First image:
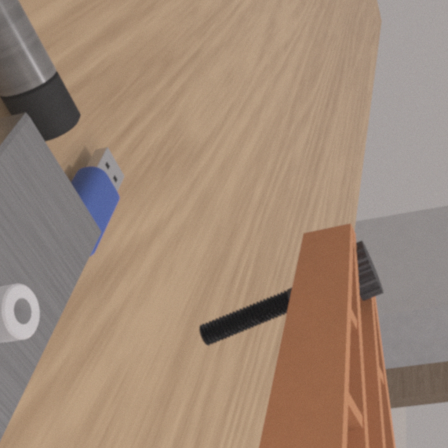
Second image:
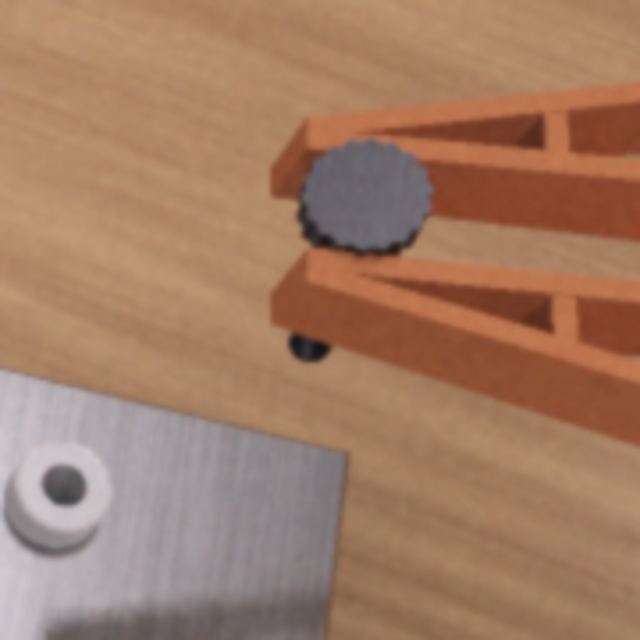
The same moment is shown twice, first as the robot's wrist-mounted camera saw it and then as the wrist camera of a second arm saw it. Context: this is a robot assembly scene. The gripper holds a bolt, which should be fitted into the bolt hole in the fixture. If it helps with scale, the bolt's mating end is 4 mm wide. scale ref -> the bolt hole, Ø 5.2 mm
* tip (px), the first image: (204, 335)
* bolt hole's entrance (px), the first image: (22, 311)
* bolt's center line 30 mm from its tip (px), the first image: (364, 269)
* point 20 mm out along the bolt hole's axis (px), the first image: (114, 296)
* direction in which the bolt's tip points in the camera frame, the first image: [-0.92, 0.38, 0.08]
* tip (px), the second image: (309, 344)
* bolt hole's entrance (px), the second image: (64, 485)
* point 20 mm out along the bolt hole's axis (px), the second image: (118, 416)
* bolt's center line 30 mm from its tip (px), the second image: (364, 201)
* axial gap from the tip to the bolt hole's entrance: 40.0 mm
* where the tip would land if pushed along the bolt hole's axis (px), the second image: (168, 495)
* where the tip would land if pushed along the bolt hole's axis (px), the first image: (3, 364)
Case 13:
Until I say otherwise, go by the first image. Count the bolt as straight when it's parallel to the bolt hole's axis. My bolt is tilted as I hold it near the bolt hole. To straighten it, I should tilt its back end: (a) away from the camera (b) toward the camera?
b
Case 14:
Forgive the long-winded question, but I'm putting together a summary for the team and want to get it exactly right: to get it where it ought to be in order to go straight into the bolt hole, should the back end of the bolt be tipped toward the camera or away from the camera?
Toward
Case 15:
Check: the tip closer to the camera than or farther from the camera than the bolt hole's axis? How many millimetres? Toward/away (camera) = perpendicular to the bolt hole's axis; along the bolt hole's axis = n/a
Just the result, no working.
closer, 7.1 mm
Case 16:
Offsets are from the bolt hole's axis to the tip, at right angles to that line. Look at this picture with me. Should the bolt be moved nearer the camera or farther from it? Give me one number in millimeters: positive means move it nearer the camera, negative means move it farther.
-7.1 mm
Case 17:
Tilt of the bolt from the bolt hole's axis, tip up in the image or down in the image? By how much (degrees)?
down, 13°
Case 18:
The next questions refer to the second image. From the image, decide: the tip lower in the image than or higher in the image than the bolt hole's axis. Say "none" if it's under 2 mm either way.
none
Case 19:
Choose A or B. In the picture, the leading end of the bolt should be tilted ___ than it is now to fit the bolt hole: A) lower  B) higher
A
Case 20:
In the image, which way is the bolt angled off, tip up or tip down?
Tip up
